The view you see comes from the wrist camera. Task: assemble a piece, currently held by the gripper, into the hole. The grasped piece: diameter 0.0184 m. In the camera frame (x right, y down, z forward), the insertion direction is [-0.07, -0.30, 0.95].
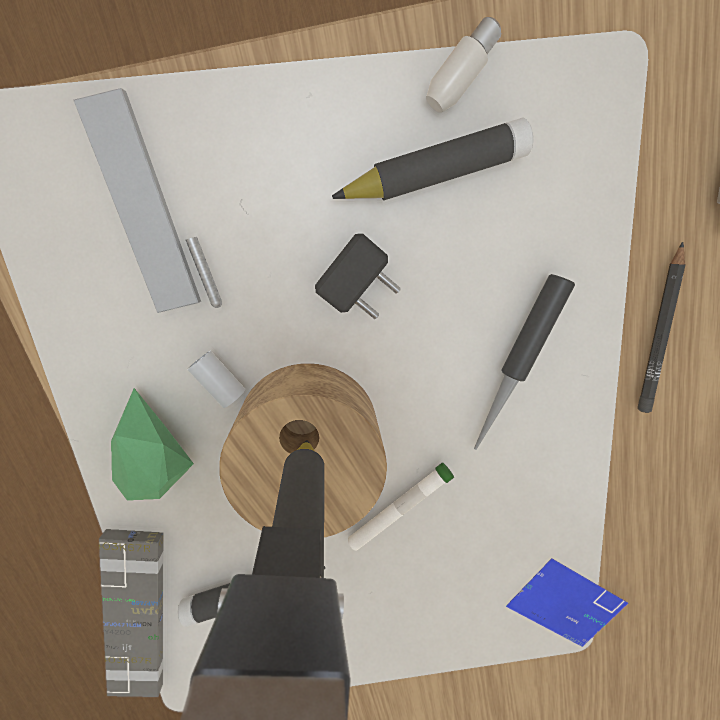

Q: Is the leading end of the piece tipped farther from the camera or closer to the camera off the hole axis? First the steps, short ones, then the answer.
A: If it were straight, the piece would be seen about 29° from end-on
It's seen about 26° from end-on
Its back end leans 29 - 26 = 3° closer to the camera, so its leading end points farther from the camera
=> Farther
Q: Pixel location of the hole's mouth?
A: [299, 438]
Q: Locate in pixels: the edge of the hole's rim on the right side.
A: [319, 439]
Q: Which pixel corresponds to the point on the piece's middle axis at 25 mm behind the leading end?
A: [304, 466]
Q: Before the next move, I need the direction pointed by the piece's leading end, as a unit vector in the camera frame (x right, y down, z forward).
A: [-0.08, -0.26, 0.96]
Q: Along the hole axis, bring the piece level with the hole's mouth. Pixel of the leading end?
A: [306, 441]
